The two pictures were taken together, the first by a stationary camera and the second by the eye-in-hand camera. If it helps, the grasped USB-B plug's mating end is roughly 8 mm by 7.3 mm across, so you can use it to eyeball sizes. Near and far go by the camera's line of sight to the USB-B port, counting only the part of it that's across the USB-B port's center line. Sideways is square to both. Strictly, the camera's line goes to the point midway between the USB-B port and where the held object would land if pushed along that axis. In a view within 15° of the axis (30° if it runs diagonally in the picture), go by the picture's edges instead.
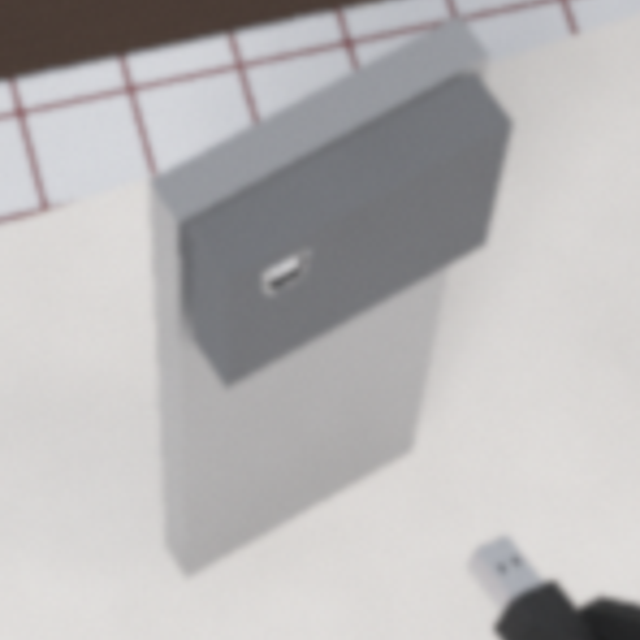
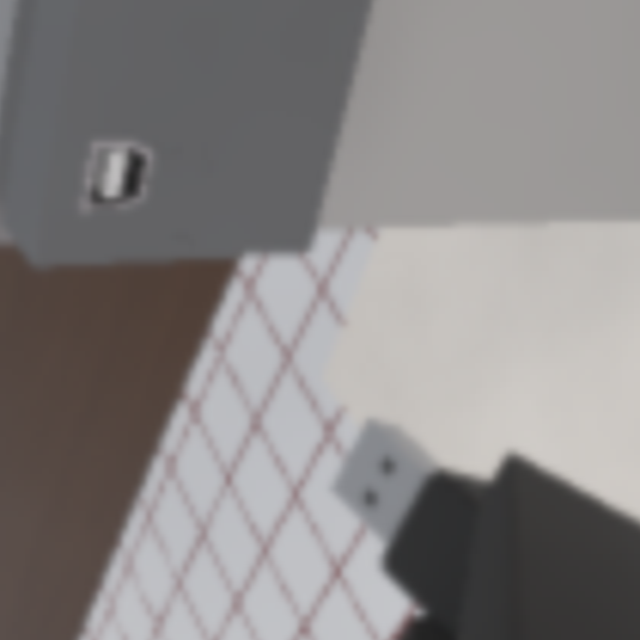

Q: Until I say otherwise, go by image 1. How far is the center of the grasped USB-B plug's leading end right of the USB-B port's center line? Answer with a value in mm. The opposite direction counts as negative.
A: 0.7
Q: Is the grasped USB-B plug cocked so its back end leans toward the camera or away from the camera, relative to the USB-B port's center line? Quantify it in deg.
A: toward, 1°
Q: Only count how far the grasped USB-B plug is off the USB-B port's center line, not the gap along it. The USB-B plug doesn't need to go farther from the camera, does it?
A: Yes, it does.
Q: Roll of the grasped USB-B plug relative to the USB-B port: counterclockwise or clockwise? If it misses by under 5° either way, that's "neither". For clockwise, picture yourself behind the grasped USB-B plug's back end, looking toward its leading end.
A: clockwise
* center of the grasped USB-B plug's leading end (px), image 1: (483, 551)
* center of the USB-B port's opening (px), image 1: (285, 273)
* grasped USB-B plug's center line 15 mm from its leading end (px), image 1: (532, 615)
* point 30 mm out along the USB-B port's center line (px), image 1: (371, 396)
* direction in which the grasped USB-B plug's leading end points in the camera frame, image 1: [-0.56, -0.79, 0.26]
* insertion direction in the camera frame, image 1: [-0.53, -0.82, 0.24]
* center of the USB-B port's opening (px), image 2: (117, 176)
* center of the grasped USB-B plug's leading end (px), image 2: (374, 458)
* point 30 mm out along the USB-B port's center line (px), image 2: (219, 280)
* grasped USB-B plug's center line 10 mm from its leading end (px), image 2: (431, 513)
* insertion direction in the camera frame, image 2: [-0.61, -0.46, 0.65]
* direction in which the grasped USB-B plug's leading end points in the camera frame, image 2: [-0.59, -0.43, 0.68]
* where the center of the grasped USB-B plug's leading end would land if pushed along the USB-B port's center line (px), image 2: (101, 176)
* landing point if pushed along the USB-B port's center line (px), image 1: (285, 267)
